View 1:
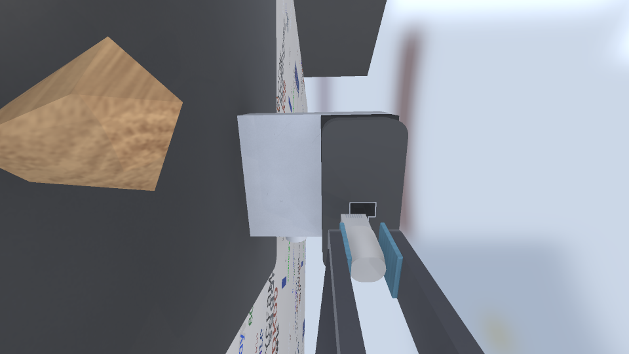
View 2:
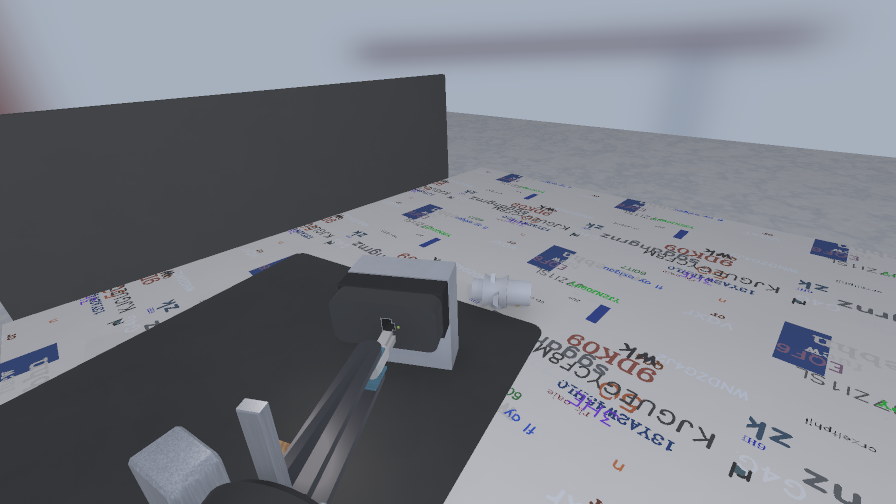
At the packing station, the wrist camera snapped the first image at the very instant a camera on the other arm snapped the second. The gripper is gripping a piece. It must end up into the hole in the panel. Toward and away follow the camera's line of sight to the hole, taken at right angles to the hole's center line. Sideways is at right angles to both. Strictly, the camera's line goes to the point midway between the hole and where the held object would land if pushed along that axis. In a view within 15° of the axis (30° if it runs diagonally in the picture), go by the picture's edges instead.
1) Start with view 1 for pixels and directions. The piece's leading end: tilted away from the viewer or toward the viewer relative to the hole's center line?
Toward

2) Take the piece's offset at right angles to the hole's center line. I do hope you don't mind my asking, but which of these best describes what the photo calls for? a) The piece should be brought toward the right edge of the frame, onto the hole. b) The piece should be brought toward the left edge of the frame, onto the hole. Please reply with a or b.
a

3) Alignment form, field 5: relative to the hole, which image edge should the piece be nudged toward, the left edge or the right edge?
Right edge

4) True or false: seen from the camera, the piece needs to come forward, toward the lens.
True

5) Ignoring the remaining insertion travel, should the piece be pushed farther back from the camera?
No.
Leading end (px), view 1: (352, 219)
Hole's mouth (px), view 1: (362, 209)
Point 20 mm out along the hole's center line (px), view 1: (369, 230)
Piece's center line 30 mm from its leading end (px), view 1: (365, 261)
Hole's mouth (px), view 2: (386, 325)
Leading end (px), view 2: (388, 337)
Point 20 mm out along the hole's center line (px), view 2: (376, 344)
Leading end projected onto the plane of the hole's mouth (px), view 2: (391, 332)
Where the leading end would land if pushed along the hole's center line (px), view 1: (351, 214)

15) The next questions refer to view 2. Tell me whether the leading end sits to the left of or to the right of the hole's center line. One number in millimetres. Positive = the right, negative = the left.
5

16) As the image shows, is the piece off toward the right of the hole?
Yes
